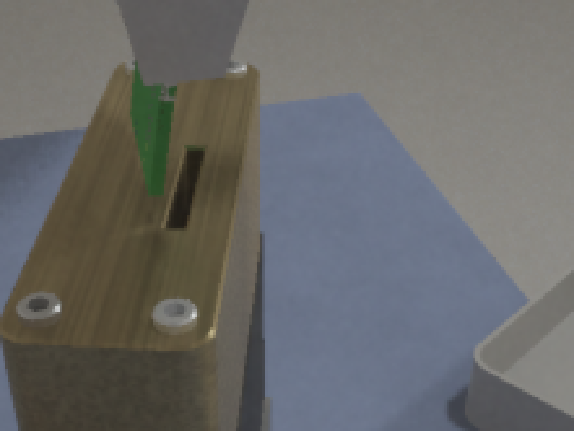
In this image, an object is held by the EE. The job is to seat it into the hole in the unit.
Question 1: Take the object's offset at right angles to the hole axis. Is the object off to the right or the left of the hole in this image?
The left

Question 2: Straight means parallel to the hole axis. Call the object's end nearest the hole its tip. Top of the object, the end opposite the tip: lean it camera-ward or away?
Away

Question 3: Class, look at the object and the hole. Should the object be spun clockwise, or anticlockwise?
clockwise

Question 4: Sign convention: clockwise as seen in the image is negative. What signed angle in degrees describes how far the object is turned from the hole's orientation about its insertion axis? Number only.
17

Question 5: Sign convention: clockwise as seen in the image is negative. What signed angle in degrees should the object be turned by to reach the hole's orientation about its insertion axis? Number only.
-17

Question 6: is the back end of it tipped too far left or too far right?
right

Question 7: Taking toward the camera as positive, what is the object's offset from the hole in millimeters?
-1.4 mm

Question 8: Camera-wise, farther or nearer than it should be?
Farther
